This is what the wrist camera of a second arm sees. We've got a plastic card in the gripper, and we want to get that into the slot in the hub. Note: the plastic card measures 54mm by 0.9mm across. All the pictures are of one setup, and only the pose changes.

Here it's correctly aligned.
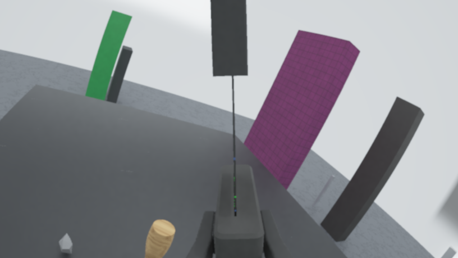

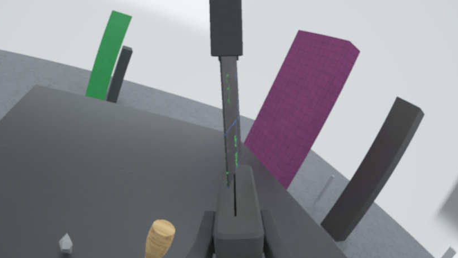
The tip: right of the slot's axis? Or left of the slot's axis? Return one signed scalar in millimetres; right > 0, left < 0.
0.6
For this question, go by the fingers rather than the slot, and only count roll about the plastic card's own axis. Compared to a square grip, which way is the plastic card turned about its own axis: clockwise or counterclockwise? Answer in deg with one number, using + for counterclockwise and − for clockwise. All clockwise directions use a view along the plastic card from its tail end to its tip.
-9
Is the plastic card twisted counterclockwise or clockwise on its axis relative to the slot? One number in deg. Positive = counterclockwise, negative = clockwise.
-9
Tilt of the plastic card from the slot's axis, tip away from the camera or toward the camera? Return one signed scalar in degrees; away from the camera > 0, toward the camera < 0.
-1
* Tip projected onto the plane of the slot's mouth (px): [235, 185]
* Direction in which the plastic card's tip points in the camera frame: [0.06, 0.95, 0.30]

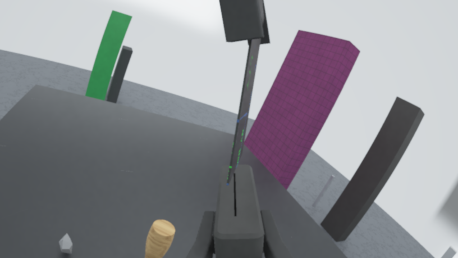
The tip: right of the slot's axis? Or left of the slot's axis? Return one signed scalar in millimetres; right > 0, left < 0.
0.7
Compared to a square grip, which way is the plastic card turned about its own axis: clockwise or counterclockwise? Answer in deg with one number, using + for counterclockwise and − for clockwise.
1
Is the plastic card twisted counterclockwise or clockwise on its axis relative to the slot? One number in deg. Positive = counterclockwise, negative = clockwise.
-9
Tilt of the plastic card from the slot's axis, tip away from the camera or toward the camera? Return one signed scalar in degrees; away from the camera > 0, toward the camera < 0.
-4
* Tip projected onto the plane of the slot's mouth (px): [236, 199]
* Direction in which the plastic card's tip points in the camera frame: [-0.15, 0.95, 0.26]

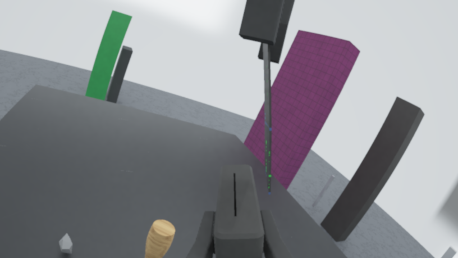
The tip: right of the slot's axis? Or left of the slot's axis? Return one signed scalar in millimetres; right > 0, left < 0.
18.0
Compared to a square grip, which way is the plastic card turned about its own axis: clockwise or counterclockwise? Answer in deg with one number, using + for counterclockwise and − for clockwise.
7
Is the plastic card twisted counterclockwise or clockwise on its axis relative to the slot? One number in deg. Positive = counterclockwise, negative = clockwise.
-5
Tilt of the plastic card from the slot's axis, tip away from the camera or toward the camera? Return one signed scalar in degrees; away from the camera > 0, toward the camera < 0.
-8
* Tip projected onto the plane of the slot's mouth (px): [266, 200]
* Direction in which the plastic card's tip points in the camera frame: [0.02, 0.98, 0.19]

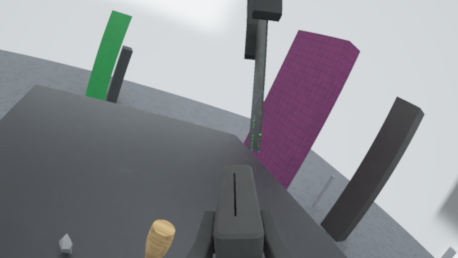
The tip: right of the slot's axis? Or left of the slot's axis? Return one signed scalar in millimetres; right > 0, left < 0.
10.3
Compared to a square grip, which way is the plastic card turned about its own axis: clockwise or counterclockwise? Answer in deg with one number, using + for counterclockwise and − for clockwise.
0
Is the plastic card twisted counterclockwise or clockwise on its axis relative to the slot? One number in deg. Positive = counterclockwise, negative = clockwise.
0
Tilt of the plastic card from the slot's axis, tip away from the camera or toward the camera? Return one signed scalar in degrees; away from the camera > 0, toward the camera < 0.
-17
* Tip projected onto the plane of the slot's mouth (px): [252, 191]
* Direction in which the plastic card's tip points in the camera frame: [-0.08, 1.00, 0.04]

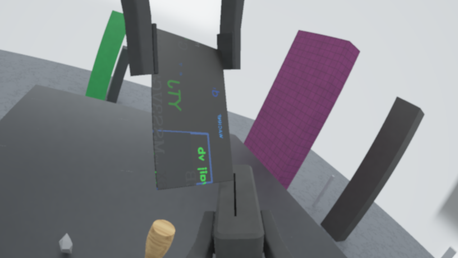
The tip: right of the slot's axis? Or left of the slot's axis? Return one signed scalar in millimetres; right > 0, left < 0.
-19.5
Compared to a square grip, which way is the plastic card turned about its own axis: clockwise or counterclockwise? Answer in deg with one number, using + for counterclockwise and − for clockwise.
0
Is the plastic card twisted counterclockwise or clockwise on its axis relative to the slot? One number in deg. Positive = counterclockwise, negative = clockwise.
-41
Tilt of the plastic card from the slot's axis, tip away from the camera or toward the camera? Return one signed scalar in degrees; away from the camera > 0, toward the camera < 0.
-23
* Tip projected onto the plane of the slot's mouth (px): [201, 201]
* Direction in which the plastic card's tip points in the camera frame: [0.09, 0.99, -0.07]

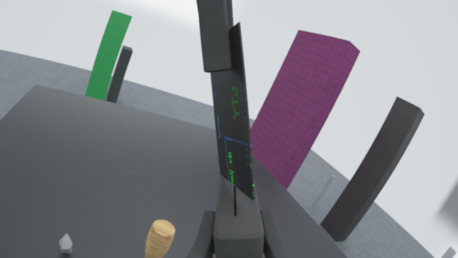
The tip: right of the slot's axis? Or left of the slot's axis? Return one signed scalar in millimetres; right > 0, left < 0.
0.0
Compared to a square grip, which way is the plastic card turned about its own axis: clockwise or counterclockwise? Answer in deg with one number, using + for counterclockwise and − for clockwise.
26
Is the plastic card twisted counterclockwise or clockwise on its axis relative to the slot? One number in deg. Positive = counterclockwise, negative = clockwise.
21
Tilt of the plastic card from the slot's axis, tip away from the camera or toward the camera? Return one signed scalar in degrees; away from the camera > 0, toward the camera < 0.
-7
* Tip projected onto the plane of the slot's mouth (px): [234, 191]
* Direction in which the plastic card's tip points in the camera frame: [0.09, 0.97, 0.21]

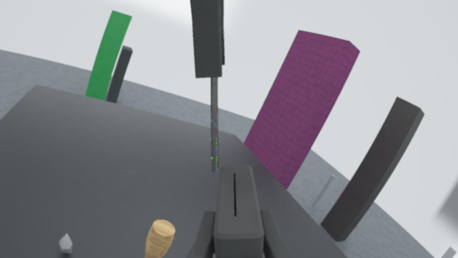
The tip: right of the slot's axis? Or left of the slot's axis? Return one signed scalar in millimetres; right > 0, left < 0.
-11.3
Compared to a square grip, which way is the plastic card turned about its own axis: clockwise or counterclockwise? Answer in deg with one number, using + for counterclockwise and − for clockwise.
0
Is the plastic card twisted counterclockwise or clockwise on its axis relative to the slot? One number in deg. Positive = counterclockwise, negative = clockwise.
0
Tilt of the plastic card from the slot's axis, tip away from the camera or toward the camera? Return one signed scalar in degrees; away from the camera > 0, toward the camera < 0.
-19
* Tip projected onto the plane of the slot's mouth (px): [216, 183]
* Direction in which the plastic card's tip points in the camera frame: [0.01, 1.00, 0.00]
